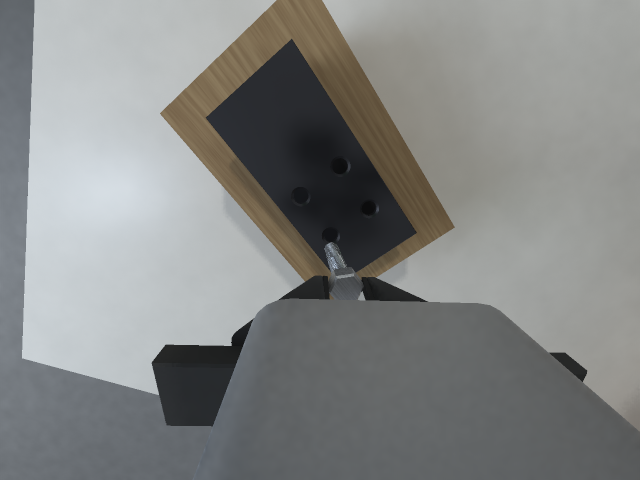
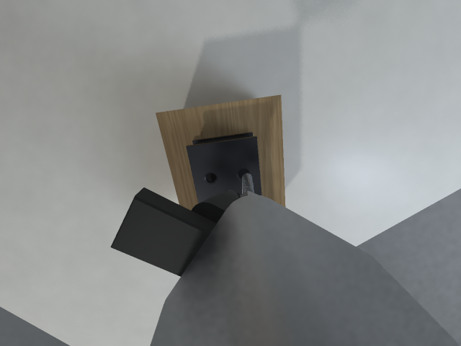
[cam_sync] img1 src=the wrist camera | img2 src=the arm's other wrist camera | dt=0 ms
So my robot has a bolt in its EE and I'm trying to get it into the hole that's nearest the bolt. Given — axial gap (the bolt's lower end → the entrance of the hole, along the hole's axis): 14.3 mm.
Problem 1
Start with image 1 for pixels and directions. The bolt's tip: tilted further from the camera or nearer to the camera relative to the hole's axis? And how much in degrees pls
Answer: Further, 0.7°
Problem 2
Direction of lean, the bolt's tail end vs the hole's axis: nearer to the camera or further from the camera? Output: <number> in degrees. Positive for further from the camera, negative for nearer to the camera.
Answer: -0.7
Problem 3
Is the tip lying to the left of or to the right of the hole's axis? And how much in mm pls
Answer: Left, 1.0 mm
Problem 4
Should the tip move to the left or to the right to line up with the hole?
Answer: Right
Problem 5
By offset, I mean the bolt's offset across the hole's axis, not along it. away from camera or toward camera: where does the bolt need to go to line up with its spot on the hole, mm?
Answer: toward camera, 2.7 mm
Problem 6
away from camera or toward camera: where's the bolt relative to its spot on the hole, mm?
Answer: away from camera, 2.7 mm
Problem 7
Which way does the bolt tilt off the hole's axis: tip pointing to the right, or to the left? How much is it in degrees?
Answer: Left, 4.3°
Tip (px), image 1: (331, 248)
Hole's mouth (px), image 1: (330, 236)
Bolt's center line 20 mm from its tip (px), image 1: (336, 262)
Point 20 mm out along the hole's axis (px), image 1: (332, 247)
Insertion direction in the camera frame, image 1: [-0.01, -0.33, 0.94]
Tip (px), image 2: (247, 177)
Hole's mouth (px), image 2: (243, 174)
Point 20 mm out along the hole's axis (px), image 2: (245, 183)
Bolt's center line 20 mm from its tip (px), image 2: (247, 188)
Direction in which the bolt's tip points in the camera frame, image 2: [0.06, -0.32, 0.95]
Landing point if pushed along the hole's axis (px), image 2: (245, 171)
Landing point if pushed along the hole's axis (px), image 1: (330, 240)
